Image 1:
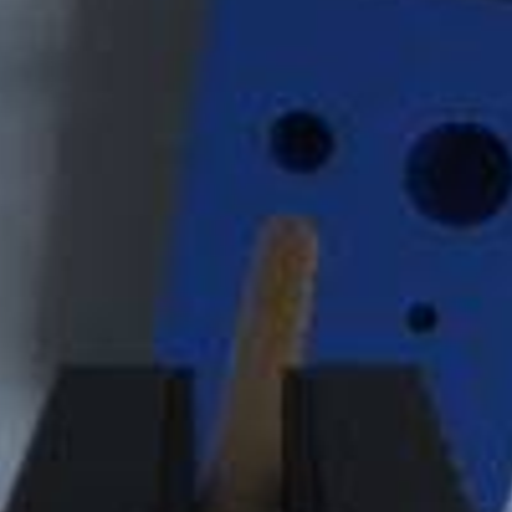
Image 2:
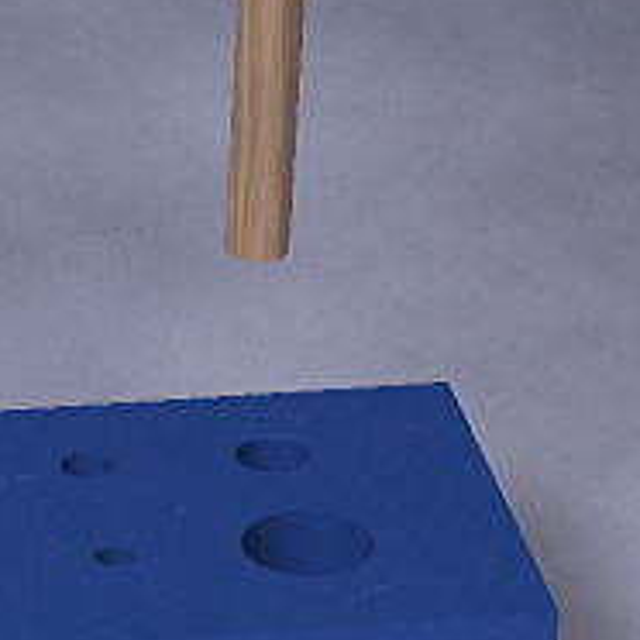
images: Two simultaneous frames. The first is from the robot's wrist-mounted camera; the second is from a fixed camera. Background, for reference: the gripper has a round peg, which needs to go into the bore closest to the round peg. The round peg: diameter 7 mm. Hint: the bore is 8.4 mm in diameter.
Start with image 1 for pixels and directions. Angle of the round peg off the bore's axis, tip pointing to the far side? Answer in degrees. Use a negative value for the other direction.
2
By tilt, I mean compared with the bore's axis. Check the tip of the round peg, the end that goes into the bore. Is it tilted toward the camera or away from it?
Away from it
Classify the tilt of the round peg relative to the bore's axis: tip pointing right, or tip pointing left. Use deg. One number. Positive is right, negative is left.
-1
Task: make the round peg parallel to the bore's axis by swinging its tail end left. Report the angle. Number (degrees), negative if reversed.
1
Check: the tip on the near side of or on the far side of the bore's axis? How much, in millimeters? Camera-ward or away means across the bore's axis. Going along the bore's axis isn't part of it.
far side, 2.5 mm
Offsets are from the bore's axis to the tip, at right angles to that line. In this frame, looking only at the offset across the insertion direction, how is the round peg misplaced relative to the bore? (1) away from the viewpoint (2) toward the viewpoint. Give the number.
1
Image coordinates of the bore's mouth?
(300, 142)
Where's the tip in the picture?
(287, 242)
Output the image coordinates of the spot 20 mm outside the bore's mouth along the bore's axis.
(284, 200)
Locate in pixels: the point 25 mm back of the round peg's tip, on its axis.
(270, 333)
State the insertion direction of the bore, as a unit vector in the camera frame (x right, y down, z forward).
[0.12, -0.50, 0.86]
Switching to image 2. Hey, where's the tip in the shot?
(256, 248)
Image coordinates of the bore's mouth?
(272, 453)
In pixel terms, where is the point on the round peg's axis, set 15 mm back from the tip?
(264, 120)
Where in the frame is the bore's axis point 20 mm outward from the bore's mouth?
(276, 290)
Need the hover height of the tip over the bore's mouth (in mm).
25.8 mm
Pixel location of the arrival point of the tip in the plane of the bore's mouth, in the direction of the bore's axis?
(252, 460)
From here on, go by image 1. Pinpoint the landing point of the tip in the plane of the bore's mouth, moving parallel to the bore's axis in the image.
(307, 162)
